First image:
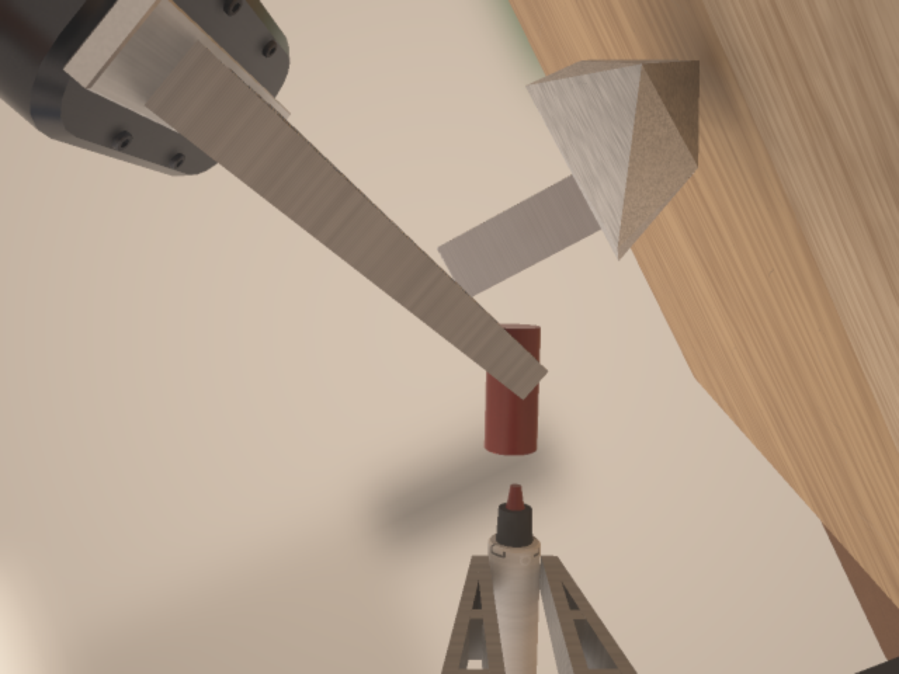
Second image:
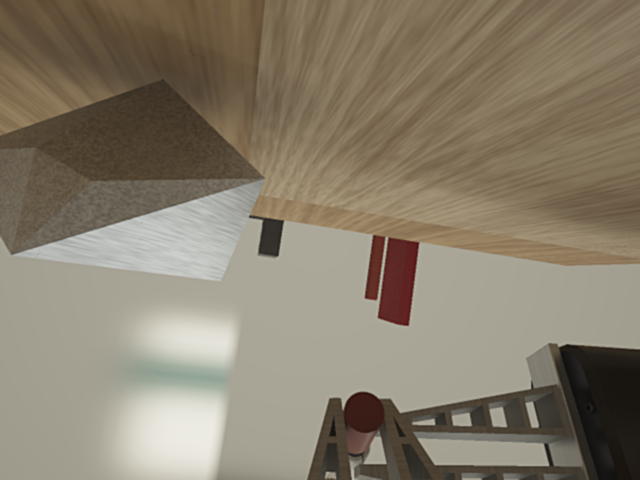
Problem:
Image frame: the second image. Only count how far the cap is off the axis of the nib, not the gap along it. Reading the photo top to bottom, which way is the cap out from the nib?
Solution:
Toward the bottom
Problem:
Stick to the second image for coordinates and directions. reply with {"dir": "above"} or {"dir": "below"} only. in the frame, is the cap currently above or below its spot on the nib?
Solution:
{"dir": "below"}
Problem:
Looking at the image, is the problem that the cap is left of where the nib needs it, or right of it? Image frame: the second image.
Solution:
It's left of it.
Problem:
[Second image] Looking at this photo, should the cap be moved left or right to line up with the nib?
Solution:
It should be moved right.
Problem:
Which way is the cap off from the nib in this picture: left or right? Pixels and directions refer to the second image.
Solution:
left
